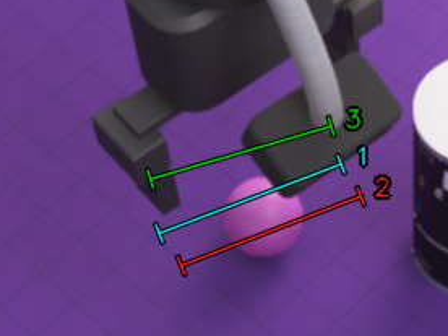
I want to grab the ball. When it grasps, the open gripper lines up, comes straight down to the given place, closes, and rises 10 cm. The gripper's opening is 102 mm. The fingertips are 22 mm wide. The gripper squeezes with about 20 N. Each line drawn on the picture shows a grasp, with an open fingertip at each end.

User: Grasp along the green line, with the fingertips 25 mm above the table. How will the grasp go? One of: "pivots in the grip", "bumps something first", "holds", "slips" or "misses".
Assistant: misses
